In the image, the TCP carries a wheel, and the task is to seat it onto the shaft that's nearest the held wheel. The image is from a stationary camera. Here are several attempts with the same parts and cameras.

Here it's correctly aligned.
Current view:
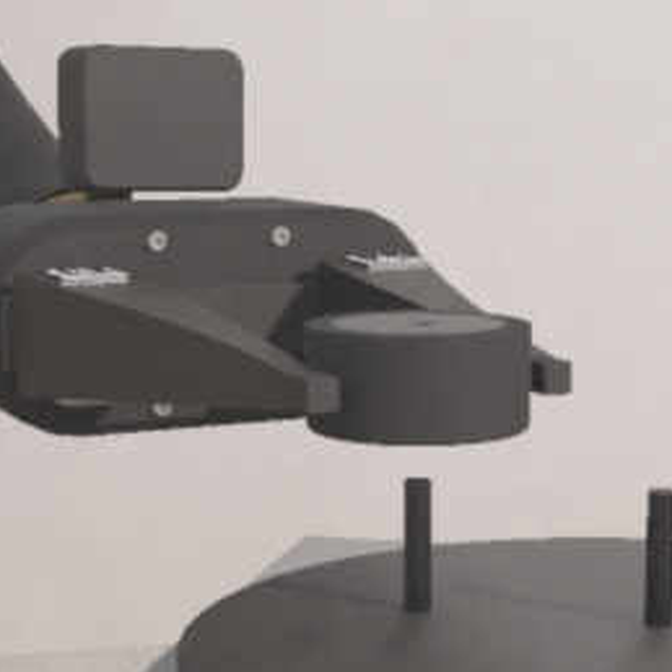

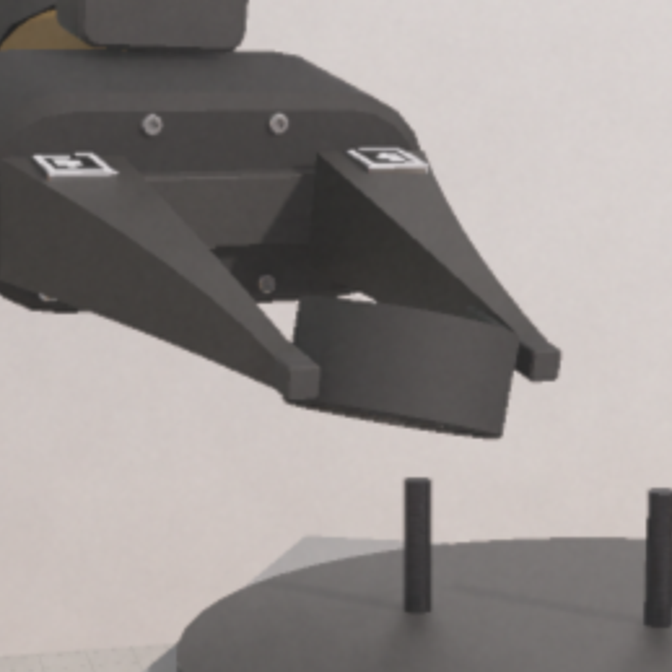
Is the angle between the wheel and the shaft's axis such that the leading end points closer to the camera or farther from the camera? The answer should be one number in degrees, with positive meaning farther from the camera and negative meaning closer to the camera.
-12
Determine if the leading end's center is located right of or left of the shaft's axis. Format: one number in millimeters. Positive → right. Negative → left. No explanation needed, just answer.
-5.6
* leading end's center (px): (391, 421)
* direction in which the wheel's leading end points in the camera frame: [-0.17, 0.99, 0.03]
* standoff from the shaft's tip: 12.7 mm

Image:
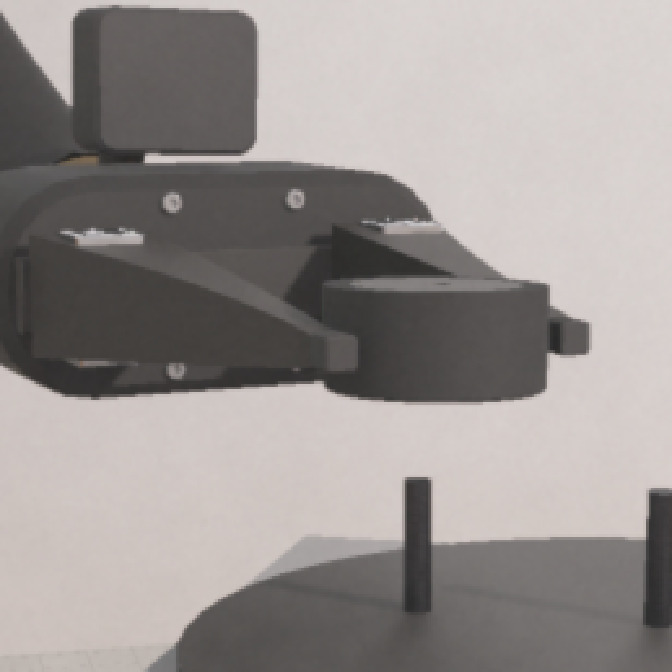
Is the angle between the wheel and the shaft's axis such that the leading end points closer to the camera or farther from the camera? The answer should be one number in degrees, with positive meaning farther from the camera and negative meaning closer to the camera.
-2
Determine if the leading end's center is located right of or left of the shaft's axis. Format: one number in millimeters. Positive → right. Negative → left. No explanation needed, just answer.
3.6
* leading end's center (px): (435, 389)
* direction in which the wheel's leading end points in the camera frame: [-0.01, 0.98, 0.21]
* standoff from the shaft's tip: 19.2 mm

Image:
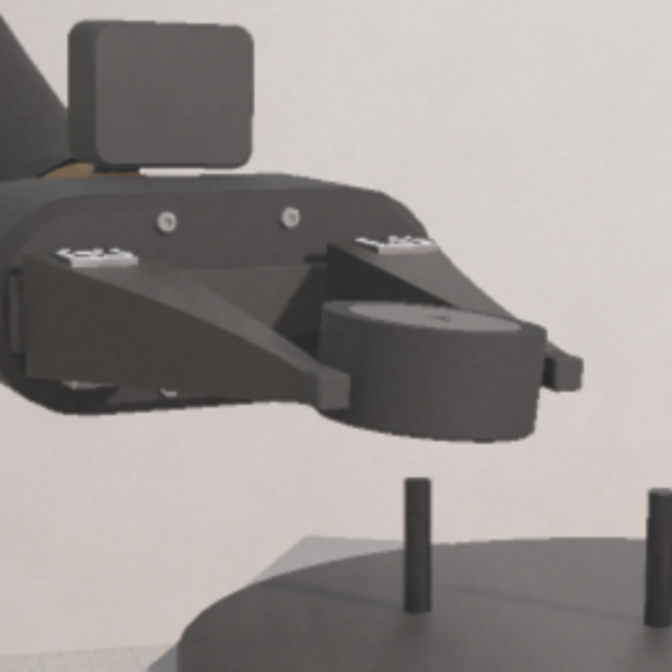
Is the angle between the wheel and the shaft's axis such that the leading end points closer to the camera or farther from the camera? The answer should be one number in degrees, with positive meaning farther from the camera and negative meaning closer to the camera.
0
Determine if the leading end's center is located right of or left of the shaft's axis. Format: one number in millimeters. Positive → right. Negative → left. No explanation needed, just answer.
1.2
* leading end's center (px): (423, 421)
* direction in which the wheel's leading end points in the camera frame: [-0.11, 0.97, 0.23]
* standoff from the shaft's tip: 12.6 mm

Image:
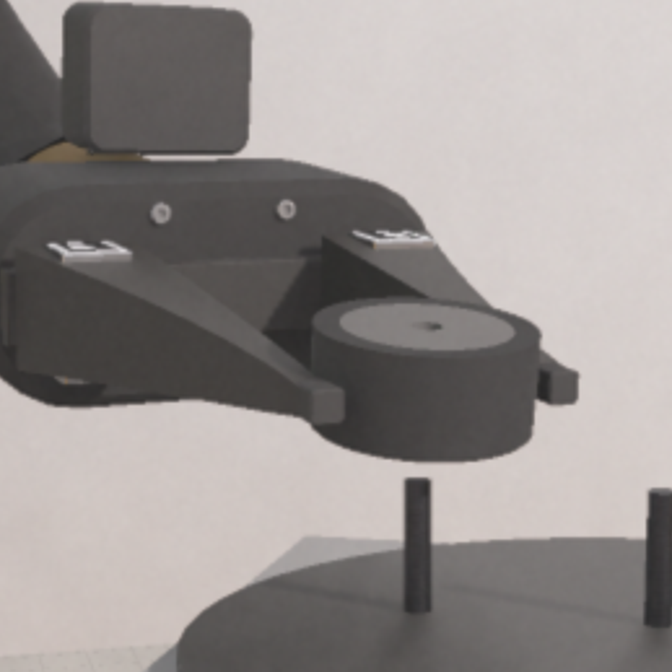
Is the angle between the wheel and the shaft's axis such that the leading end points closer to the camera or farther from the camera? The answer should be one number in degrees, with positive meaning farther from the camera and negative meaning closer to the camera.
8
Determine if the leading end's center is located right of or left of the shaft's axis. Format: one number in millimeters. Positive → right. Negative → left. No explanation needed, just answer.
0.5
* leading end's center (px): (420, 428)
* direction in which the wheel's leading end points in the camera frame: [-0.06, 0.93, 0.37]
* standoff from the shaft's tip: 11.7 mm

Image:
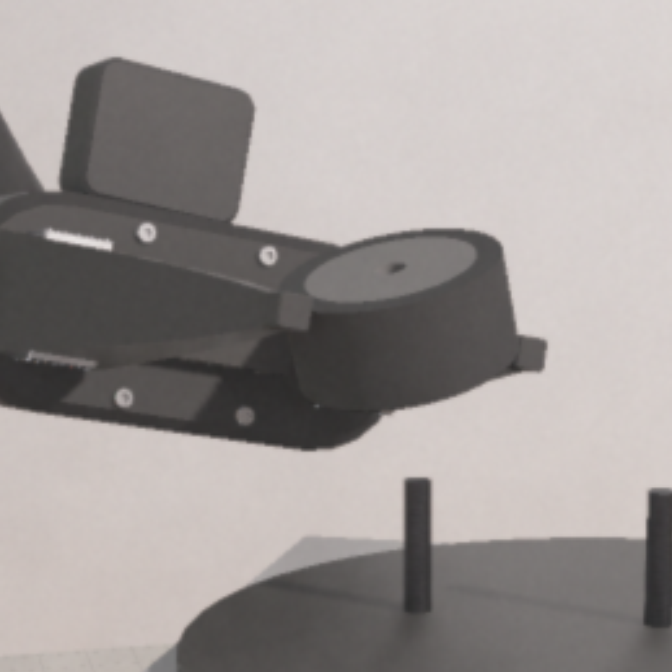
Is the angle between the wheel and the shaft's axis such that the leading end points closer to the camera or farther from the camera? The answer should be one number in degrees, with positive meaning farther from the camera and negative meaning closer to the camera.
14
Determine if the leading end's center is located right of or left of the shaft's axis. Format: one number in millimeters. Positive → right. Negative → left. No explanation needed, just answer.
-1.7
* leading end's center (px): (409, 366)
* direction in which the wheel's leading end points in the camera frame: [0.19, 0.87, 0.45]
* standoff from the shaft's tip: 23.8 mm

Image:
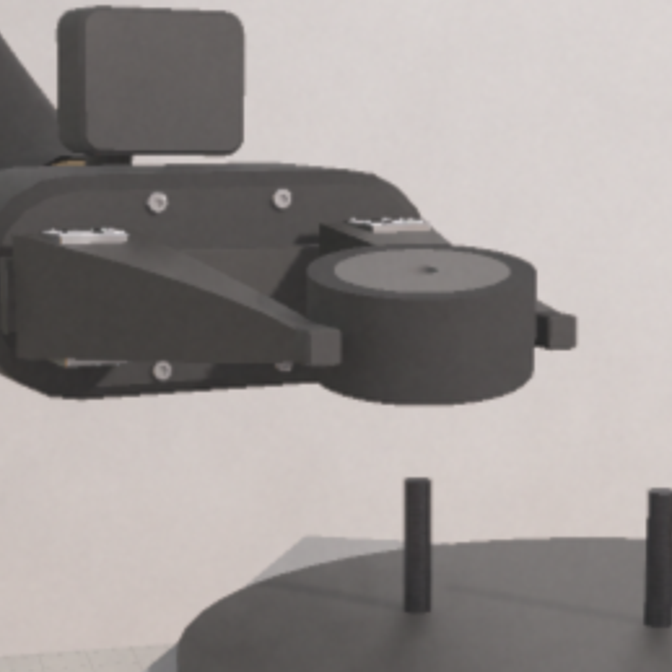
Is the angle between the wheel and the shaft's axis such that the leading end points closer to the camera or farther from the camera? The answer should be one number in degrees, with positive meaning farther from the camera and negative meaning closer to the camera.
9
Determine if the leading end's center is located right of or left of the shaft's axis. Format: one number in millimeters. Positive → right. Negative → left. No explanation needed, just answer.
0.6
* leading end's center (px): (420, 373)
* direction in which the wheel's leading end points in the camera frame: [0.00, 0.93, 0.38]
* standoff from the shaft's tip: 23.0 mm

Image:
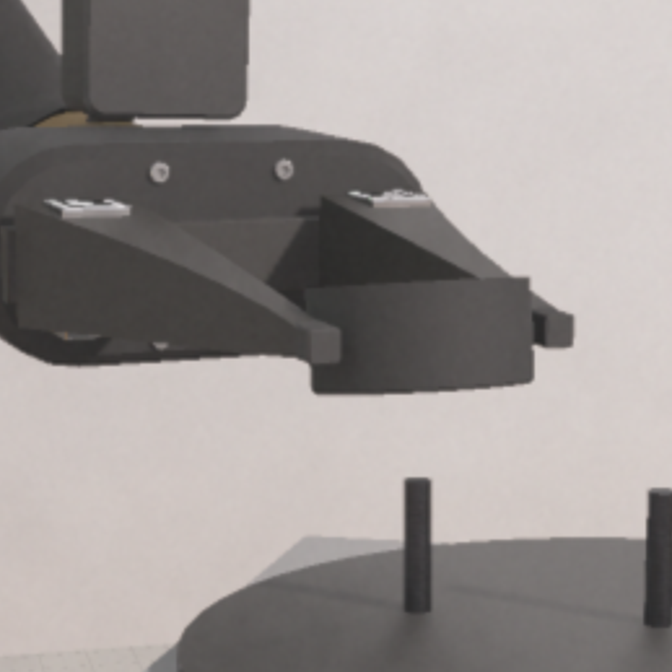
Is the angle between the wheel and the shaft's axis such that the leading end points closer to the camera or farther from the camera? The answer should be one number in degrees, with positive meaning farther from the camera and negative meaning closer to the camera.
-6
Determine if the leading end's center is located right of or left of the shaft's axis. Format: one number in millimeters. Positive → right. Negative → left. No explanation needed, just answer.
1.0
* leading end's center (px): (422, 388)
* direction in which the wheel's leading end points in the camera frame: [0.05, 0.99, 0.13]
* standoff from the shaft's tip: 19.6 mm
